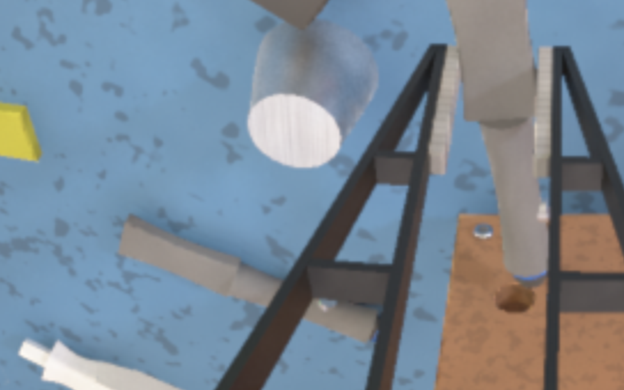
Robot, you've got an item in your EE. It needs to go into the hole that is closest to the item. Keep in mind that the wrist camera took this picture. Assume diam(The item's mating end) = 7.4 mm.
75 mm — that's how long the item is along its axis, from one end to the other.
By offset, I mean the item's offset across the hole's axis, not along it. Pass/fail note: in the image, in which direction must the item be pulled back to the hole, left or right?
Left
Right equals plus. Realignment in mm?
-4 mm
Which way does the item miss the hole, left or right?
right
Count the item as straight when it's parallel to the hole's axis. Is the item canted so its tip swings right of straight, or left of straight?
Right
